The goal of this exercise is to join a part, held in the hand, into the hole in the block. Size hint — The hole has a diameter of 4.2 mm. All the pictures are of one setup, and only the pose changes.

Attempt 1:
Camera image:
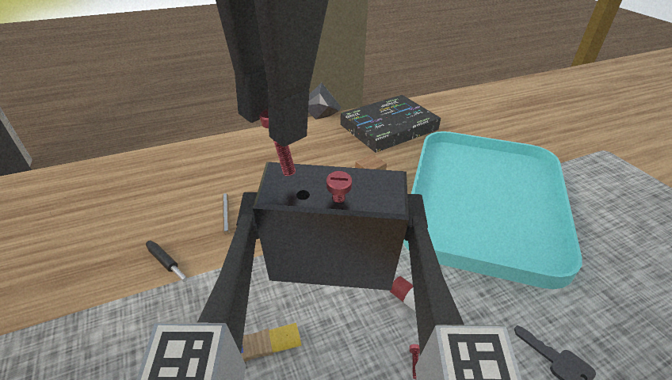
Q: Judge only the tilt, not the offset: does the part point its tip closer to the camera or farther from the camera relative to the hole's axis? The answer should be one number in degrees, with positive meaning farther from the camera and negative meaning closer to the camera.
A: -12
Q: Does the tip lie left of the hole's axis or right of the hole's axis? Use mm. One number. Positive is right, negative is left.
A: -4

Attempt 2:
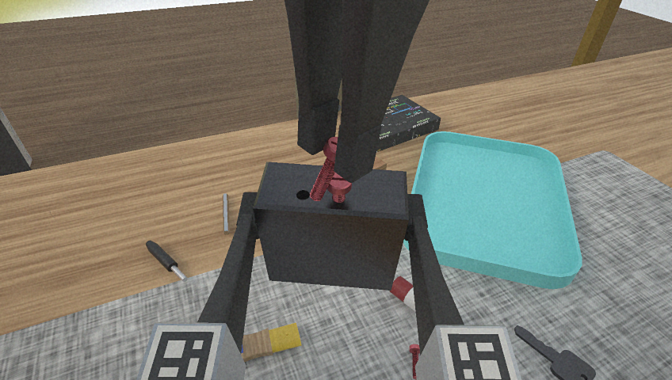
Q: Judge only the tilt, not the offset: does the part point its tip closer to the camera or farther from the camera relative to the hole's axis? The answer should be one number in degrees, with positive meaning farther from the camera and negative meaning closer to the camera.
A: -1
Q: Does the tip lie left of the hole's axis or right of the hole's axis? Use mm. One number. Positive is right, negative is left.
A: +4

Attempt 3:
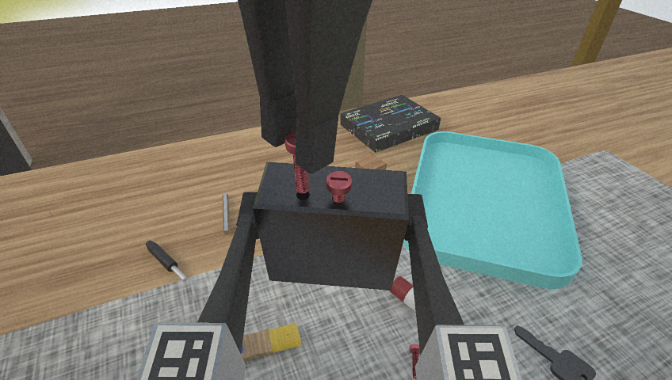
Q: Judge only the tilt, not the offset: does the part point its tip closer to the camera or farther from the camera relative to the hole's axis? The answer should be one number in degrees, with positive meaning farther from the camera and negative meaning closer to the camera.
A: 0
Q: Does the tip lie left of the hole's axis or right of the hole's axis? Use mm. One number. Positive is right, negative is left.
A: 0

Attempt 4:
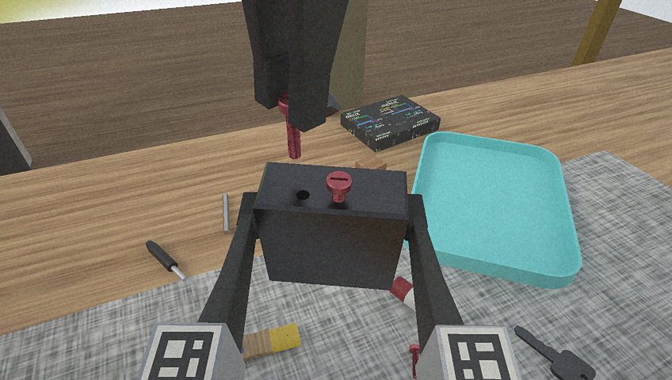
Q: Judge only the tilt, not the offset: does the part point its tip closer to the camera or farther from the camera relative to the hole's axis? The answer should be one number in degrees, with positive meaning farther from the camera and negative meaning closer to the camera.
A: -2
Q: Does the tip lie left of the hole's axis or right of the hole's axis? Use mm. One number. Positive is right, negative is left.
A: -2

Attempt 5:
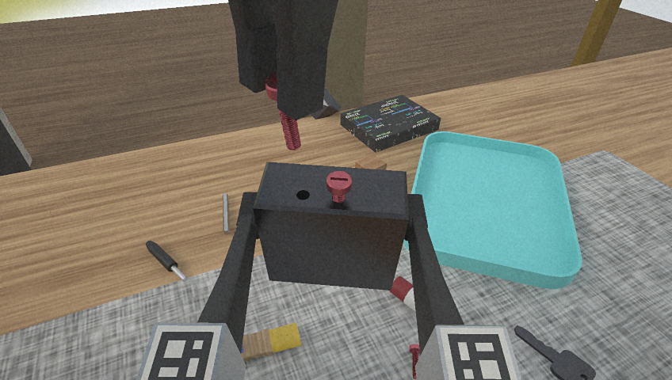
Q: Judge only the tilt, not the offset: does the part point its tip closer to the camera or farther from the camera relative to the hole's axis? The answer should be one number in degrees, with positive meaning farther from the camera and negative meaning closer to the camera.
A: +2
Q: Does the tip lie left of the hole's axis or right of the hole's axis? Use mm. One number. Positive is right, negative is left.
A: -1
